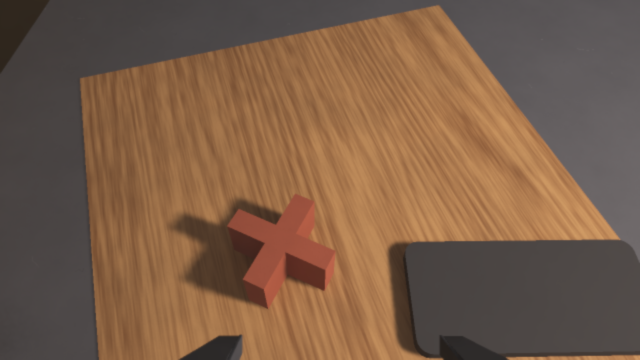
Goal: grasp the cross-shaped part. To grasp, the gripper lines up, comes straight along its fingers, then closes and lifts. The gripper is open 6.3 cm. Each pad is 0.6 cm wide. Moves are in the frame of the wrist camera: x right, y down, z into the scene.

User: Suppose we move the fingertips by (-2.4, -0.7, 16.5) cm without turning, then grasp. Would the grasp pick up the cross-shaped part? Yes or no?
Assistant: Yes

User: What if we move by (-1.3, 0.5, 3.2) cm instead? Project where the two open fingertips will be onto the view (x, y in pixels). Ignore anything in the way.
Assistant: (222, 328) and (386, 328)

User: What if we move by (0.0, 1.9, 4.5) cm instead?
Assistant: (259, 353) and (412, 353)

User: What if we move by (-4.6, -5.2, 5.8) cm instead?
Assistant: (160, 180) and (302, 180)

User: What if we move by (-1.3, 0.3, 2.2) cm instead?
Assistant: (216, 331) and (389, 332)

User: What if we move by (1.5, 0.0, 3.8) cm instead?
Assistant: (294, 311) and (451, 311)
